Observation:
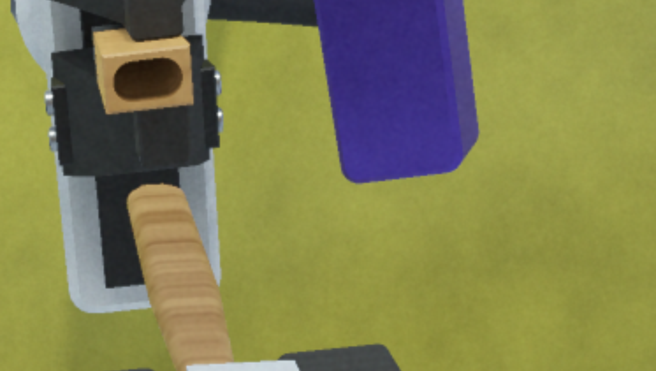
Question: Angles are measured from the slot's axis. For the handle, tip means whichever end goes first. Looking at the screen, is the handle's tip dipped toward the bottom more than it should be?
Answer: No
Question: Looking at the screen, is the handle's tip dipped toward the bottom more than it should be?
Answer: No
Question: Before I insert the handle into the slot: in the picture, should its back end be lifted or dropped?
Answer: Lifted
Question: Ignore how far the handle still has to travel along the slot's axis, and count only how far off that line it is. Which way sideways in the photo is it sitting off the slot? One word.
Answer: right
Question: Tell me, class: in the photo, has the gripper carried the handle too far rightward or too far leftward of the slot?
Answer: It has carried it too far rightward.
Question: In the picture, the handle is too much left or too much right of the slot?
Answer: Too much right
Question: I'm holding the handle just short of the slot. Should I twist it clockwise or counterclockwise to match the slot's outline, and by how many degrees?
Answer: Counterclockwise, 3 degrees.
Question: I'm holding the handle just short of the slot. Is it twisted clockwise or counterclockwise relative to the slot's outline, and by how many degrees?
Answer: Clockwise, 3 degrees.
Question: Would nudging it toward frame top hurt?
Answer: No
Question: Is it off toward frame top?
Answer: No
